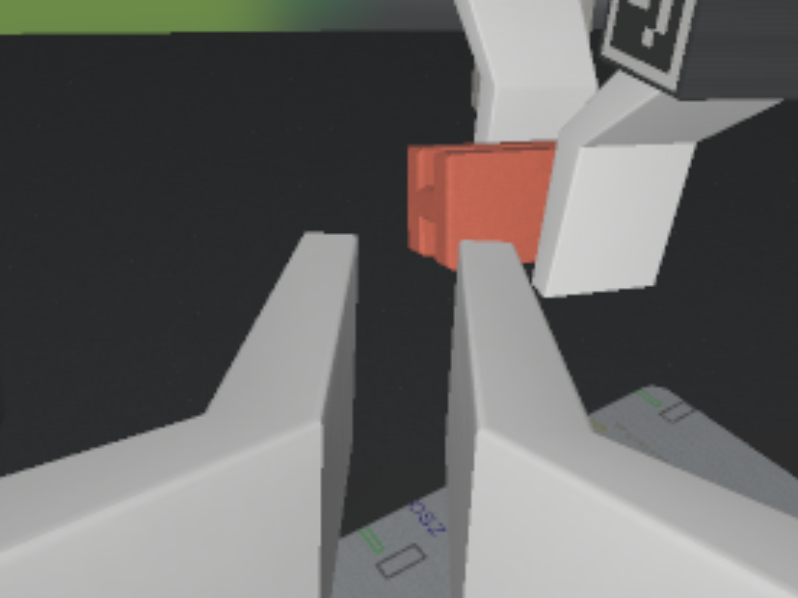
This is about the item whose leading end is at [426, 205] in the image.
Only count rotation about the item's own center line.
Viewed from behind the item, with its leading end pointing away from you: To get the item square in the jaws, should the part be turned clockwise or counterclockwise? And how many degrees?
counterclockwise, 17°
